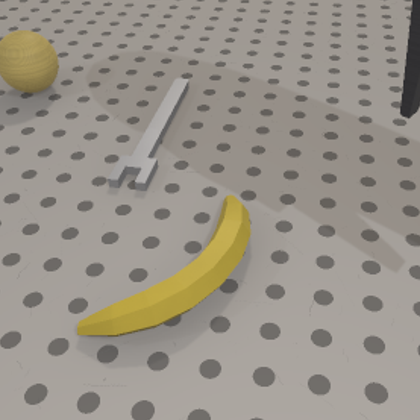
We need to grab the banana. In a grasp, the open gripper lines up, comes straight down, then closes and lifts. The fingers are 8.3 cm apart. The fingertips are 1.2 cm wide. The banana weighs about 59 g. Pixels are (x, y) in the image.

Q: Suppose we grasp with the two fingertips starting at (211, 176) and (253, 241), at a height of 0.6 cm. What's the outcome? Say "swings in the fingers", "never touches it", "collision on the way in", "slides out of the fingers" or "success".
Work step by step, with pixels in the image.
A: Way in: a finger hits the banana at (245, 234).
Answer: collision on the way in
